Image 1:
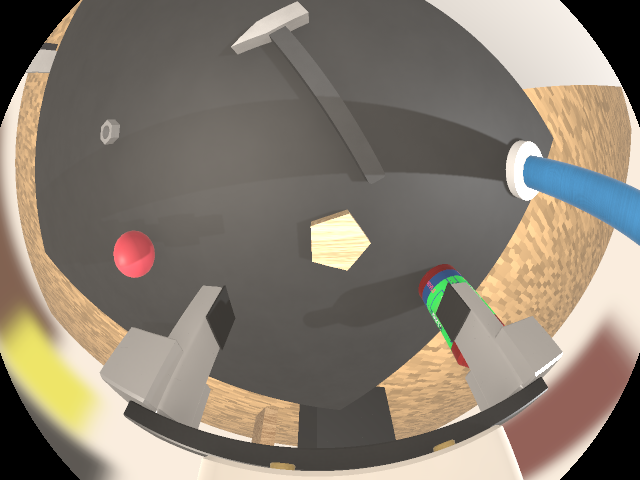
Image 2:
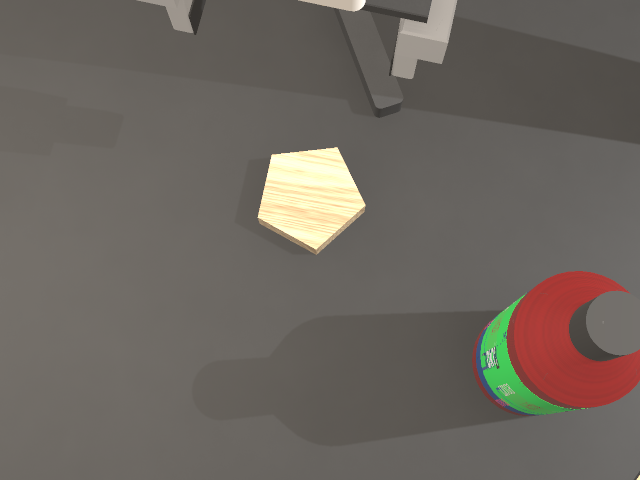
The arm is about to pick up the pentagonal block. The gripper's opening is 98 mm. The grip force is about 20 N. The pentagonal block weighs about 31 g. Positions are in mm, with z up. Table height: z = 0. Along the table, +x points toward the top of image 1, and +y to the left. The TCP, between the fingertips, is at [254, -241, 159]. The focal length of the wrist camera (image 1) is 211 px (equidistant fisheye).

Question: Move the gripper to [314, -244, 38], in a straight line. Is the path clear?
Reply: Yes.

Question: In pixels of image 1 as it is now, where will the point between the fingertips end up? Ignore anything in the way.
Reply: [333, 153]

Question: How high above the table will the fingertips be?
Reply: 38 mm

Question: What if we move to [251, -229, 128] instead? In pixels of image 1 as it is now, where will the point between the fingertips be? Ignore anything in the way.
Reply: [314, 273]

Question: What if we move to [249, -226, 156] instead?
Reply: [307, 311]
